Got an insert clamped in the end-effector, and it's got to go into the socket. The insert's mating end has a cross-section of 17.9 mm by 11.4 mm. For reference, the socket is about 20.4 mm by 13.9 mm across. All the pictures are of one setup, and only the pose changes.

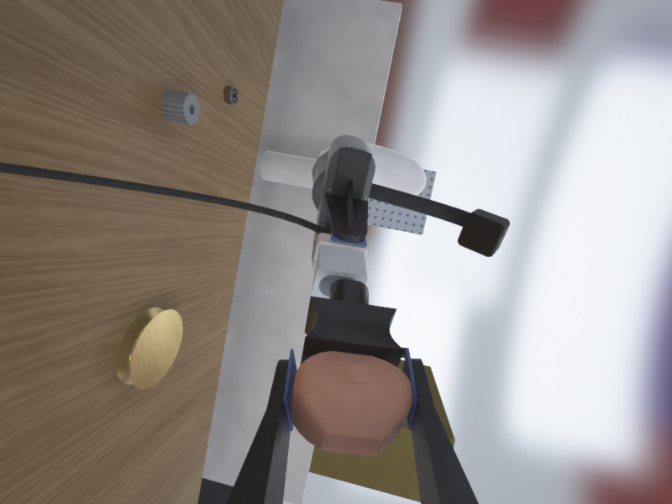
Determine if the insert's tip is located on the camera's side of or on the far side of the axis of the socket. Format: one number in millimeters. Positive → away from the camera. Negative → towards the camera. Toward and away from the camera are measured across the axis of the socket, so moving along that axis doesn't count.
-5.1
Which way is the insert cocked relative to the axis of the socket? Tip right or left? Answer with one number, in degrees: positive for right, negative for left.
1
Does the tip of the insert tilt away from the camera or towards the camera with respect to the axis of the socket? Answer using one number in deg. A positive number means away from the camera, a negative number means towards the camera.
0
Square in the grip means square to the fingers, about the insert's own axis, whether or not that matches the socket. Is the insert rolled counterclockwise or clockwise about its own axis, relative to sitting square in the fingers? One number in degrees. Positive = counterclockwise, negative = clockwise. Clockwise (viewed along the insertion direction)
-12
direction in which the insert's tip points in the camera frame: [0.00, -0.55, 0.84]

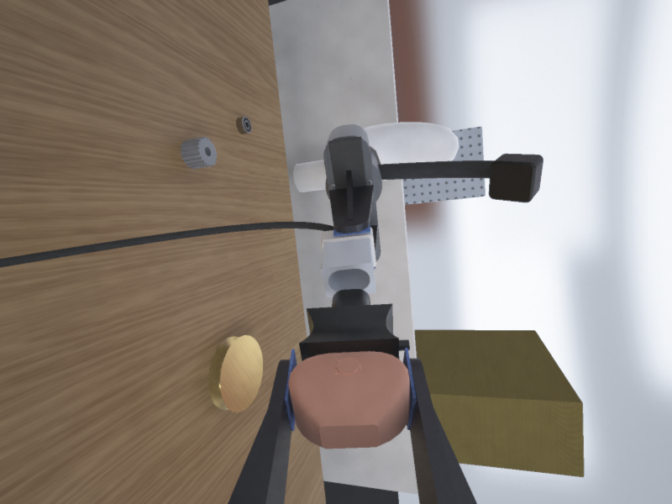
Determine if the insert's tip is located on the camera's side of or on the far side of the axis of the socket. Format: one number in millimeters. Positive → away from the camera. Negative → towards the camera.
5.5
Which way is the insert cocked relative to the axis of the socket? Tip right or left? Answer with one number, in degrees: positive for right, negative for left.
1
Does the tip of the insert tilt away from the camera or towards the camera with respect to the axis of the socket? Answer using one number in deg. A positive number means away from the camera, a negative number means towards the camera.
9
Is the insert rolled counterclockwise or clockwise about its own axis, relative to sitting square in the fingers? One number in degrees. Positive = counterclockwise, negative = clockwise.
4
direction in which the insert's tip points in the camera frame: [0.02, -0.43, 0.90]

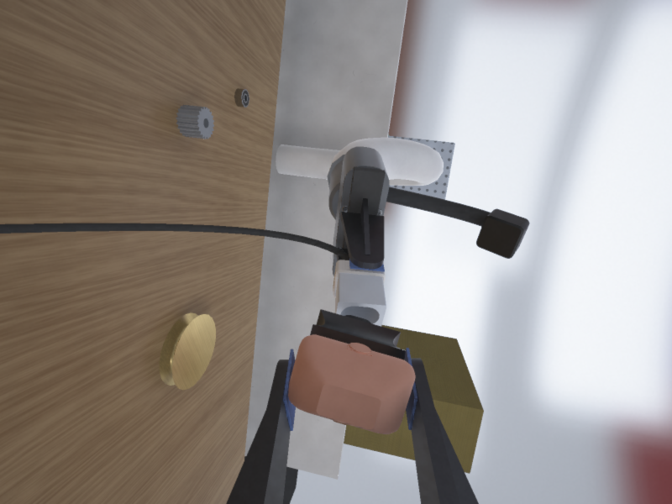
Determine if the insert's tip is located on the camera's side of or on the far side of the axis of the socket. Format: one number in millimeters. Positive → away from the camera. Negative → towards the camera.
-4.1
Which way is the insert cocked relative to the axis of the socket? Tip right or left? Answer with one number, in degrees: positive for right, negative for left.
2
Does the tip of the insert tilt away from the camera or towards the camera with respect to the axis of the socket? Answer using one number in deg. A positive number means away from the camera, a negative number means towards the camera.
32
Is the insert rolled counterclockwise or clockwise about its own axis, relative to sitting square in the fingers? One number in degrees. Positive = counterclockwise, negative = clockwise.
-16
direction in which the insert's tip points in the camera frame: [0.06, -0.10, 0.99]

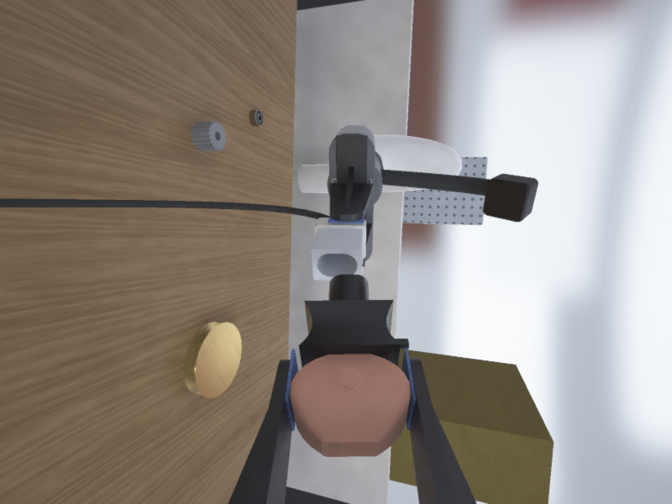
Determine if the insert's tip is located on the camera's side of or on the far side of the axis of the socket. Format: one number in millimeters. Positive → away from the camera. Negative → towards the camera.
-0.7
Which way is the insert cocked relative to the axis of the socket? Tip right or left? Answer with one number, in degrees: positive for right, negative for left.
-4
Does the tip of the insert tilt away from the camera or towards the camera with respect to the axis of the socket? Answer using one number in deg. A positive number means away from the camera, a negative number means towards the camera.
-5
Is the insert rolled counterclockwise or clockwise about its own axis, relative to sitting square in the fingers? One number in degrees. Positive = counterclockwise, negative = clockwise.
0
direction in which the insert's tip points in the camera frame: [0.00, -0.61, 0.79]

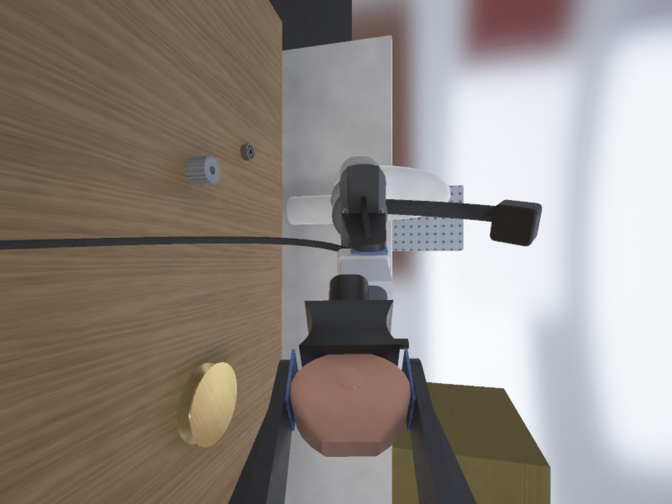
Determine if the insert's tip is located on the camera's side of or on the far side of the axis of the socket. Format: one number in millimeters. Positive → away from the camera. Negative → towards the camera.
-9.6
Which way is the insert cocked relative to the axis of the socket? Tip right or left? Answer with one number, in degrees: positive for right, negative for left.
1
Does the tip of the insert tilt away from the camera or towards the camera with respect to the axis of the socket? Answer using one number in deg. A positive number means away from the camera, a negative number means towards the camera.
-10
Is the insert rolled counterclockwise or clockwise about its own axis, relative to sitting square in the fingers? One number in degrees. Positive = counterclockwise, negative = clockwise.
0
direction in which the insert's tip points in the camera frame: [0.00, -0.61, 0.79]

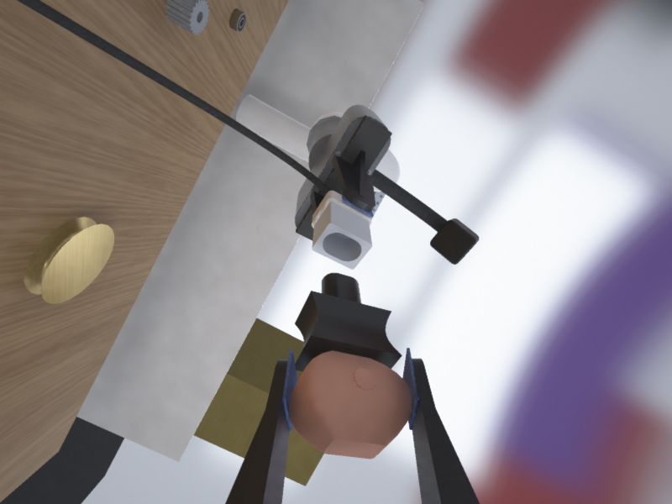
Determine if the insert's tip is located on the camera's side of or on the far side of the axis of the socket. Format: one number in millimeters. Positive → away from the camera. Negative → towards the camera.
6.8
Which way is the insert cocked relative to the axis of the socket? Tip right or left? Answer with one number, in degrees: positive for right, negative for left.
-3
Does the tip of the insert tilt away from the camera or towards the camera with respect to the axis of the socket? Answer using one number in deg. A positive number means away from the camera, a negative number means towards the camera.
-2
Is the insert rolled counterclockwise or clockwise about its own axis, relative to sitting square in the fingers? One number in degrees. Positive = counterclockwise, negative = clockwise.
-24
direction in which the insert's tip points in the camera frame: [-0.07, -0.62, 0.78]

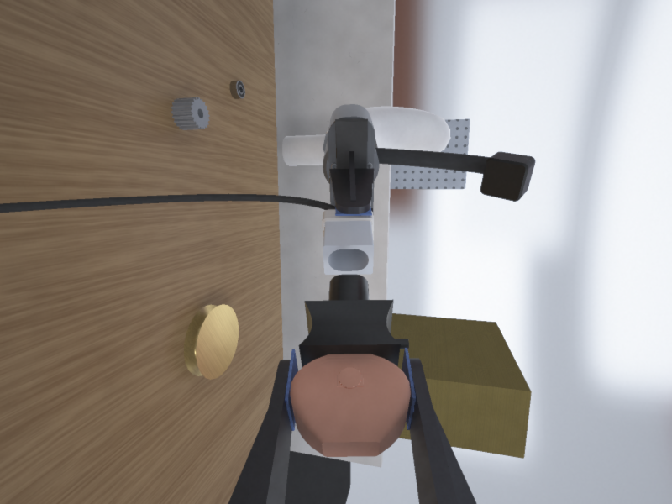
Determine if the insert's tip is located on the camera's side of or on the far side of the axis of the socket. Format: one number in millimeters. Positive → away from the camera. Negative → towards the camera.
0.0
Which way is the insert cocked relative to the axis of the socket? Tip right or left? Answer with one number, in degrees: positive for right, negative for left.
0
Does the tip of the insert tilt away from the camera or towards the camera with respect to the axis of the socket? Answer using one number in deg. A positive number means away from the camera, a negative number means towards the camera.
0
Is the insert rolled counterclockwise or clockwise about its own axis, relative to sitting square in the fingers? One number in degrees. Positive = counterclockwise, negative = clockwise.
0
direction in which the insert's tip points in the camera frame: [0.00, -0.61, 0.79]

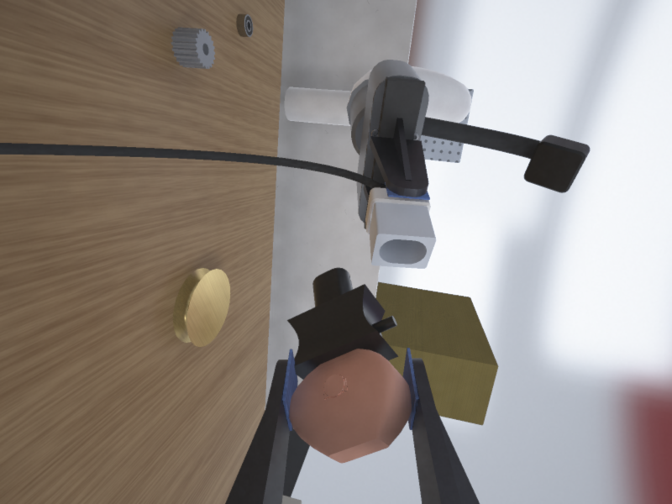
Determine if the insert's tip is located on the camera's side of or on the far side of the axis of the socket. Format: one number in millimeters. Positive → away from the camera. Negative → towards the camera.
13.1
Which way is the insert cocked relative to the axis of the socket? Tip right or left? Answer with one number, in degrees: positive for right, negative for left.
-9
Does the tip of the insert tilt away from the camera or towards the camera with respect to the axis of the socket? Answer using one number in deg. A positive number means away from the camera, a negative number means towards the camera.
1
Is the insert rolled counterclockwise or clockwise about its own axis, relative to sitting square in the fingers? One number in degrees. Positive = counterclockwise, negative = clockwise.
27
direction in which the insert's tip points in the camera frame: [-0.14, -0.66, 0.74]
